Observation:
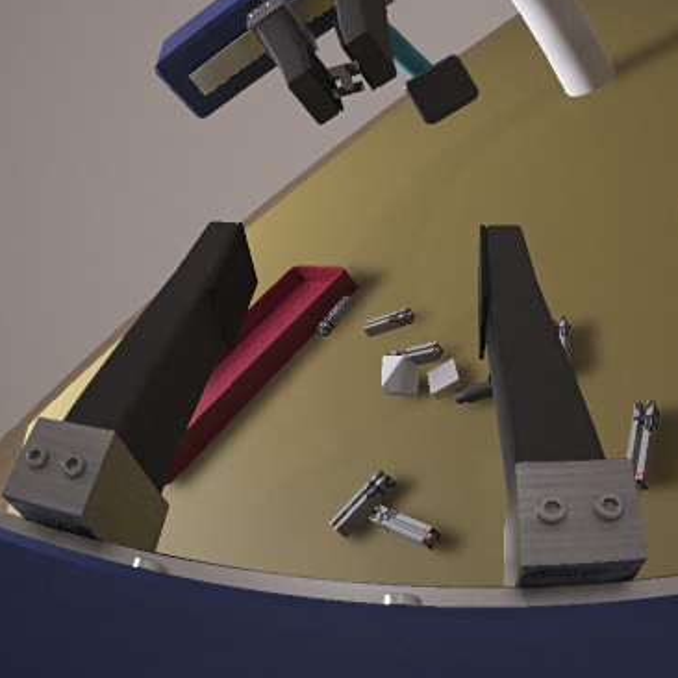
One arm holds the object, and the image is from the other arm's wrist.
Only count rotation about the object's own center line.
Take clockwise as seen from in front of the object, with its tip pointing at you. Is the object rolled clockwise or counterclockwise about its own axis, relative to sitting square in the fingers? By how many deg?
Clockwise, 18°
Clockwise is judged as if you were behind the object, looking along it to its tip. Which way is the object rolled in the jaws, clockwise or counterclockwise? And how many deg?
Counterclockwise, 18°
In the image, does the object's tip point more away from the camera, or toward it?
Toward
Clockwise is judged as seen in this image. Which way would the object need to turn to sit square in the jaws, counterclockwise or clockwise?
Counterclockwise
